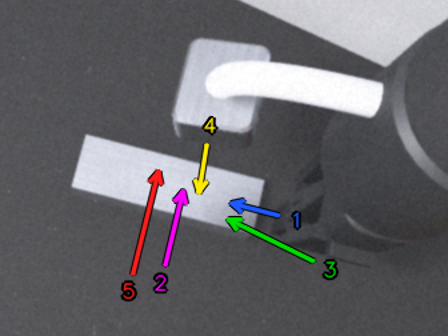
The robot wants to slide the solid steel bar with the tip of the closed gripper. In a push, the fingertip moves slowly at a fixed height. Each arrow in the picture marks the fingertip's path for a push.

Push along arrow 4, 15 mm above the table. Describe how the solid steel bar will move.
It slides, and turns clockwise by about 20° (seen from above).
